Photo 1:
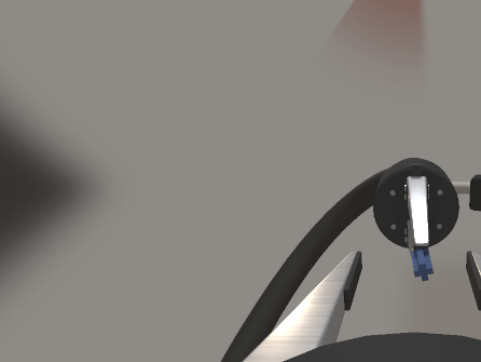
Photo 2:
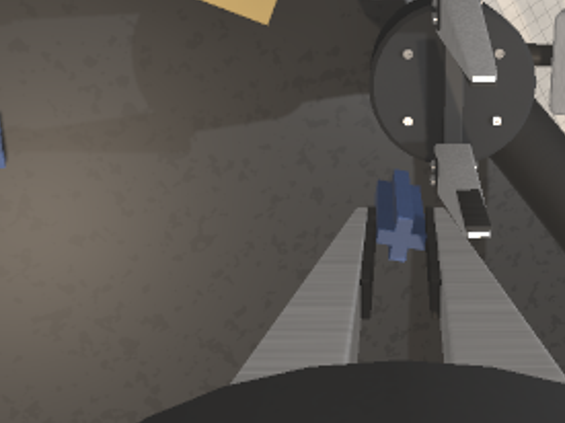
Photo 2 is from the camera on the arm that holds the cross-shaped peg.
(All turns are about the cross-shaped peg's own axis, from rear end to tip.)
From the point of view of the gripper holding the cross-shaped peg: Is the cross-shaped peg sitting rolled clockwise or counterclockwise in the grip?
clockwise

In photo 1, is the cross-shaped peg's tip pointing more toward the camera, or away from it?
toward

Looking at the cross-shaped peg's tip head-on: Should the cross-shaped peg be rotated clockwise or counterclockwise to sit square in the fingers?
clockwise

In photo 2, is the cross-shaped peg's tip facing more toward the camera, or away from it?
away

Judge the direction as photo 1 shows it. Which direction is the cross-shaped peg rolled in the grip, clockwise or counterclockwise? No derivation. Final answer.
counterclockwise

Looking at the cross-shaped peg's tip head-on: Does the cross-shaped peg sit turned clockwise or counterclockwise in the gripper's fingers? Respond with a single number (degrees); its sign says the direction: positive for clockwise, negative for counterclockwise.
-11
